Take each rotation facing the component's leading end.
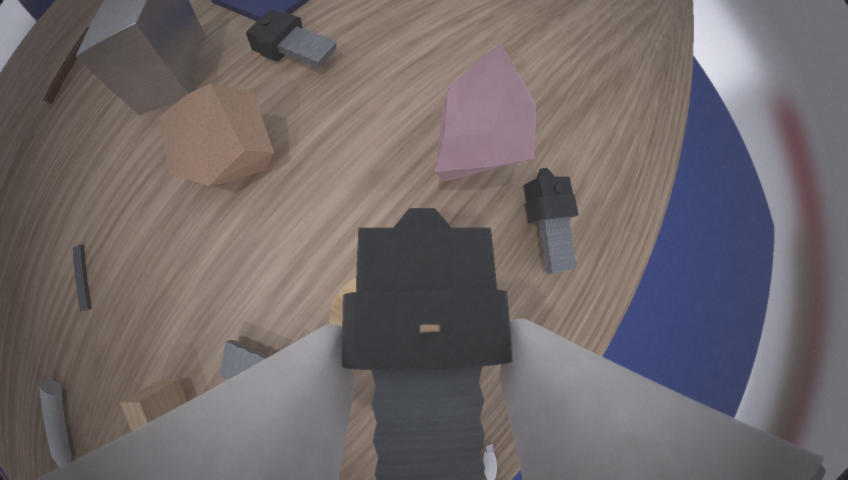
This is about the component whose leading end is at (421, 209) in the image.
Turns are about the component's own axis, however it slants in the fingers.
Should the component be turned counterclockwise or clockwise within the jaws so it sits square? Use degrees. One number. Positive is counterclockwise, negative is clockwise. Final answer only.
-4
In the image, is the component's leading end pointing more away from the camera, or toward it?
away
